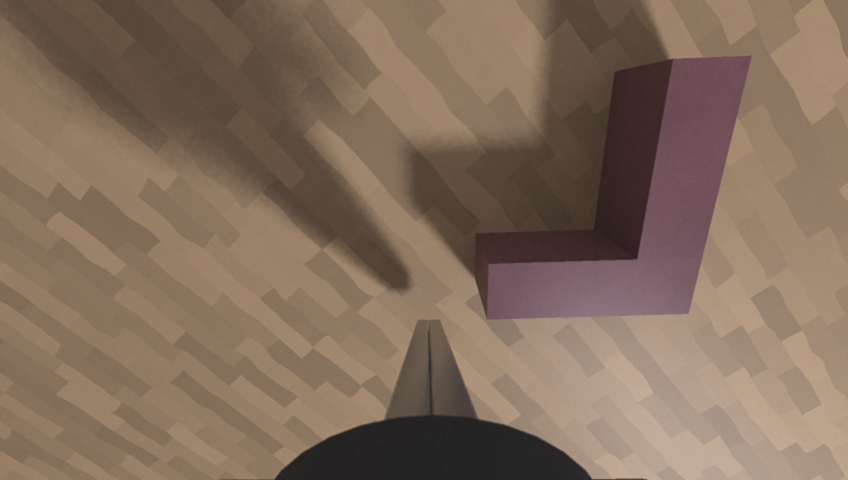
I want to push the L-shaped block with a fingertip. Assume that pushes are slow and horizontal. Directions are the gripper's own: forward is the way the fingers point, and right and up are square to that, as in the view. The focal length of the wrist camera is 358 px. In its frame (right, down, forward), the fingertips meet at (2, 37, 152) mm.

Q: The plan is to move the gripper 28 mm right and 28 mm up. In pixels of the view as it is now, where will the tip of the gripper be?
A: (499, 267)

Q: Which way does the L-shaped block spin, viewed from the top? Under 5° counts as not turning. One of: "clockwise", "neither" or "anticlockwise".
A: neither

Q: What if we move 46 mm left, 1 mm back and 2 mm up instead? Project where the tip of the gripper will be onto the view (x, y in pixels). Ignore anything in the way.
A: (319, 324)

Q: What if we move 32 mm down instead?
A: (428, 389)

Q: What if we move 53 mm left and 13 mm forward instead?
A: (312, 312)

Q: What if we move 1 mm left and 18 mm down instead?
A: (426, 362)
